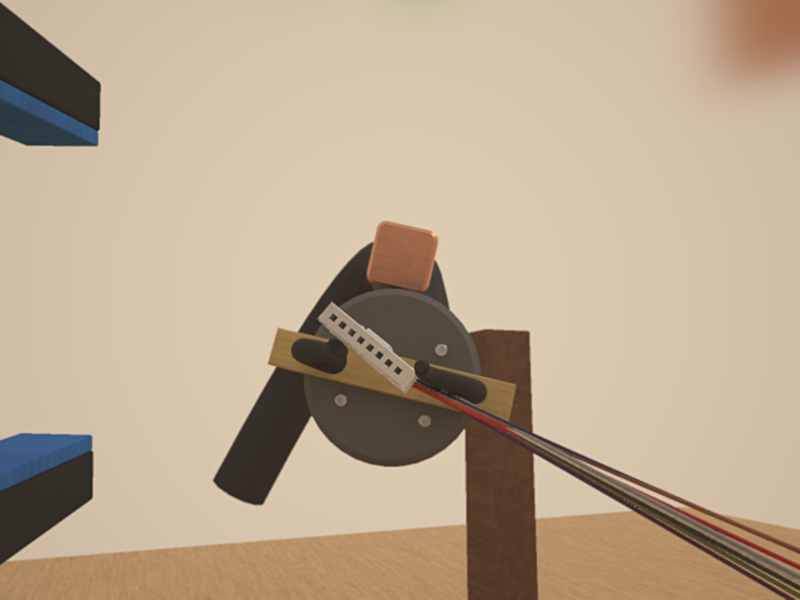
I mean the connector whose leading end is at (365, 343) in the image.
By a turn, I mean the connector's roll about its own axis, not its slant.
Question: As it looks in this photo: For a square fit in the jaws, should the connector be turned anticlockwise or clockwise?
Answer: Anticlockwise
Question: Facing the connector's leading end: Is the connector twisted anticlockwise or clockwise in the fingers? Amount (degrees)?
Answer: 26° clockwise
